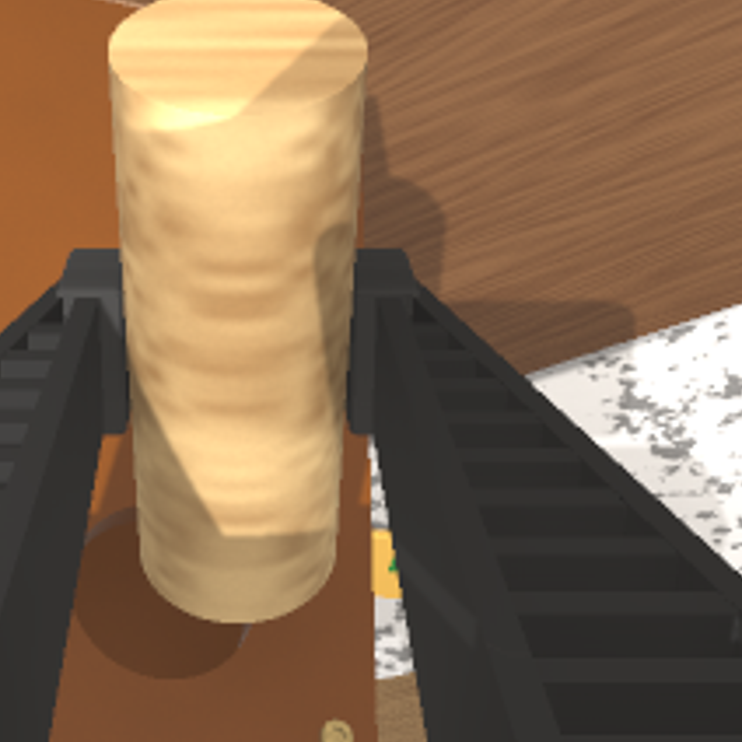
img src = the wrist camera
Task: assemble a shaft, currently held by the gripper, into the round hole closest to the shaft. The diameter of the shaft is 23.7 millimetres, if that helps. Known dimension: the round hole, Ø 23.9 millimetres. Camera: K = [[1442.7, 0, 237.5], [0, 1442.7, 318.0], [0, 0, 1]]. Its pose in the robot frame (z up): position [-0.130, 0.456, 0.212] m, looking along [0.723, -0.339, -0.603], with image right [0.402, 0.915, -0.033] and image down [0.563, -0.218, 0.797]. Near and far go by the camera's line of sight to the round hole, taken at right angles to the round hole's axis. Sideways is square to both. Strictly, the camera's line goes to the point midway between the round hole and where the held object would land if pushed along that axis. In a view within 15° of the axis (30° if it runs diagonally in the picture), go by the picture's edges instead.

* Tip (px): (238, 545)
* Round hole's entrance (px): (163, 588)
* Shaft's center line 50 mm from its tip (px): (238, 205)
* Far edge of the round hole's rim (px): (204, 518)
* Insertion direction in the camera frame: [-0.27, 0.57, 0.77]
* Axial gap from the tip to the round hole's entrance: 1.15 cm
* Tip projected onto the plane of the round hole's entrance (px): (213, 586)
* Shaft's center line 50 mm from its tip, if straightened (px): (383, 305)
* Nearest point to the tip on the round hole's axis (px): (186, 547)

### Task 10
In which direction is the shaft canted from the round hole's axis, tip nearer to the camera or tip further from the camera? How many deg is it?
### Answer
Nearer, 6.1 deg

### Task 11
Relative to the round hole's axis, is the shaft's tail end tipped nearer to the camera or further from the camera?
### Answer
Further

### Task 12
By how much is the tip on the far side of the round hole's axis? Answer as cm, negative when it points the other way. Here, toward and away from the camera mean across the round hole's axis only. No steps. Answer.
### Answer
0.39

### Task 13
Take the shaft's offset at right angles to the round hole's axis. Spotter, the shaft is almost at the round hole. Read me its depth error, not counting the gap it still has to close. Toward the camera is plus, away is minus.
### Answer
-3.9 mm

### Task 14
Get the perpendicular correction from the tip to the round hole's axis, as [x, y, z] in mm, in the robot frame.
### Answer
[-4.1, -4.9, 1.4]

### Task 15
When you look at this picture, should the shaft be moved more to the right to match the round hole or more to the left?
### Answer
left

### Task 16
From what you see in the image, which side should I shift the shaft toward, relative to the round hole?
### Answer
The left

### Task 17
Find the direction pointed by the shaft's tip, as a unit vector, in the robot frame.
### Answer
[0.89, -0.38, 0.23]

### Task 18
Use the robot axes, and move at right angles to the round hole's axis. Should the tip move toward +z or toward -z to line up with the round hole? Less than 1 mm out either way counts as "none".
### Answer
+z

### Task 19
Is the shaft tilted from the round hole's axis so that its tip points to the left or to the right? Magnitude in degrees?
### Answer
Right, 20.1 deg

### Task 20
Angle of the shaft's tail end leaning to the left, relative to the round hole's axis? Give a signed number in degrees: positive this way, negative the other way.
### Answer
20.1
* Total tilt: 21.0 deg
